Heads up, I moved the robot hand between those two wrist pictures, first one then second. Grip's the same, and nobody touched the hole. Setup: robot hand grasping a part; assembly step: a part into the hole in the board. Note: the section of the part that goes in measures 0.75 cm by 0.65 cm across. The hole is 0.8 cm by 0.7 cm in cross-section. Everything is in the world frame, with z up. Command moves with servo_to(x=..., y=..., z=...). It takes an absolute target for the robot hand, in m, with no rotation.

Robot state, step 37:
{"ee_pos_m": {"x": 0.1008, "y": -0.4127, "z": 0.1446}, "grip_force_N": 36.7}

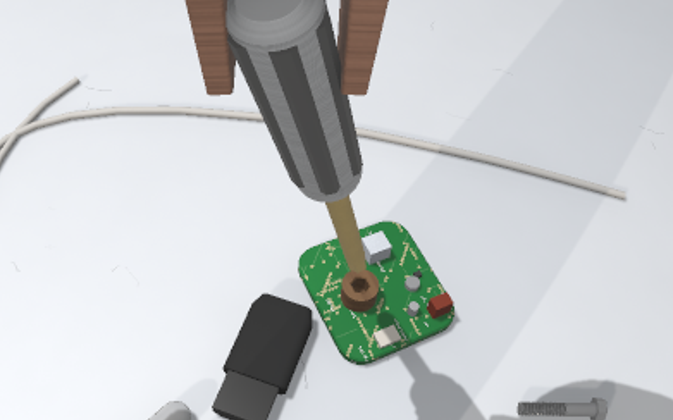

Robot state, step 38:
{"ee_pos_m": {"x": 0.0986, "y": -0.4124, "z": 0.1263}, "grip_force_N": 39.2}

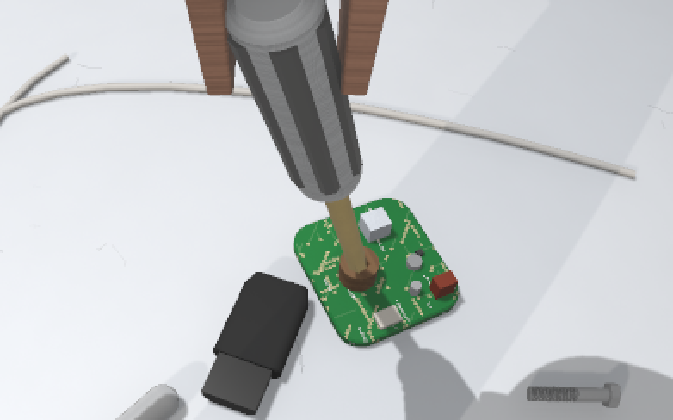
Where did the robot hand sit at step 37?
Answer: {"x": 0.1008, "y": -0.4127, "z": 0.1446}
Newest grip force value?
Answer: 39.2 N
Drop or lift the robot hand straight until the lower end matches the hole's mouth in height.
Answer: servo_to(x=0.0986, y=-0.4124, z=0.1189)
